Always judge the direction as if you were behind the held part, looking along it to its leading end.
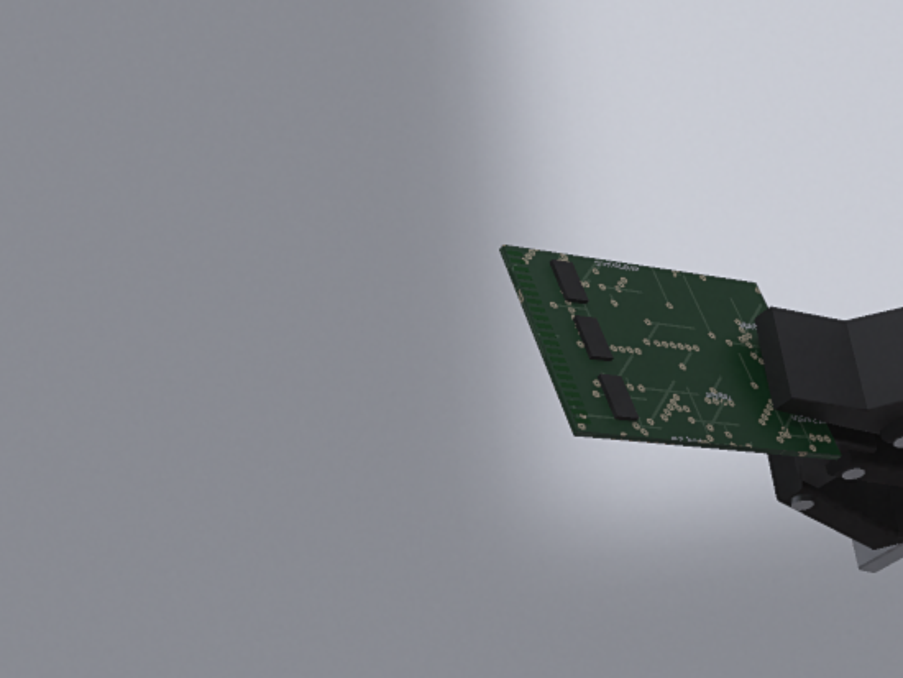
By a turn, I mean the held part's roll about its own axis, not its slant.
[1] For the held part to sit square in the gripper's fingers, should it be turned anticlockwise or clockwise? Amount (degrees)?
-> 8.6° anticlockwise
